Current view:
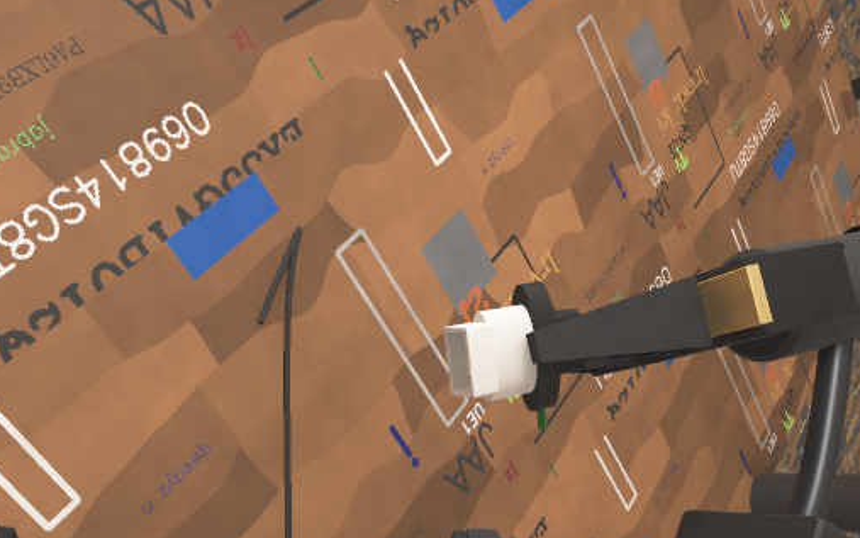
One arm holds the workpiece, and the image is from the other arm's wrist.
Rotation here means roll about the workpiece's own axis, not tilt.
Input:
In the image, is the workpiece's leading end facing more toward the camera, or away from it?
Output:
toward
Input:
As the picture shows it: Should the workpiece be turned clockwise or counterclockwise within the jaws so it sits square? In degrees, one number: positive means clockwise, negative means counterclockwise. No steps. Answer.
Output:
-13
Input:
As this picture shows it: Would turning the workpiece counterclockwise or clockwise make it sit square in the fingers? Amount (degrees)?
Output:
counterclockwise, 13°
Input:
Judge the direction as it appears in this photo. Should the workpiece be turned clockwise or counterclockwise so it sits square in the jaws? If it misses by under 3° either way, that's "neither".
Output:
counterclockwise
